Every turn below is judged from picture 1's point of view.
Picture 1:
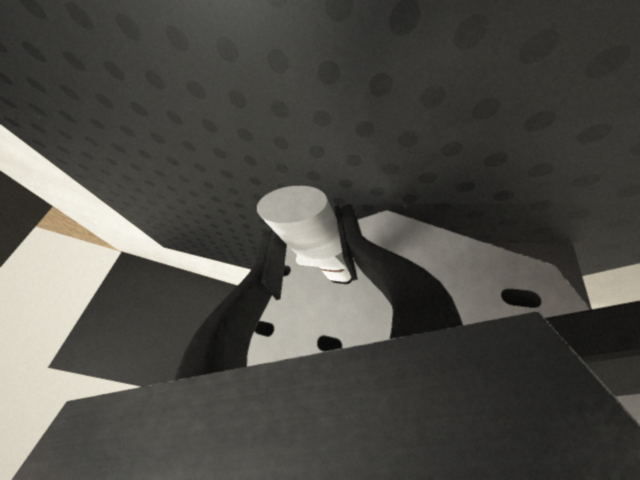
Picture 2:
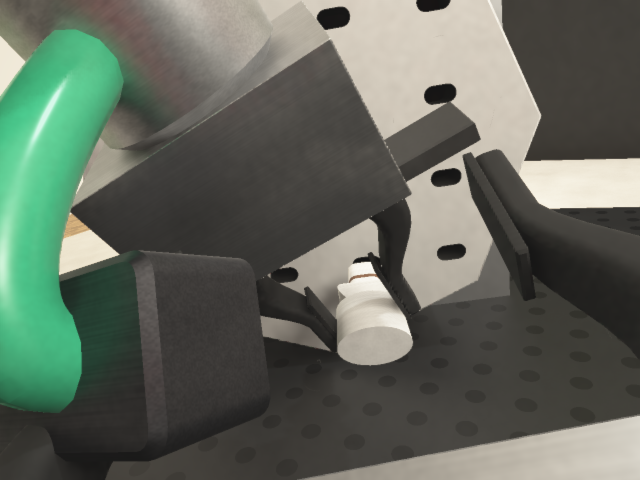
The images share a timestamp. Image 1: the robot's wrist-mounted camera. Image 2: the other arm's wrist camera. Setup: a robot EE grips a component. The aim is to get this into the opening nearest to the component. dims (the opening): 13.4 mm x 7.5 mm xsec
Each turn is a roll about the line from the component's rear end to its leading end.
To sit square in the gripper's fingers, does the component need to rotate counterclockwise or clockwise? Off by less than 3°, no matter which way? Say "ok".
counterclockwise
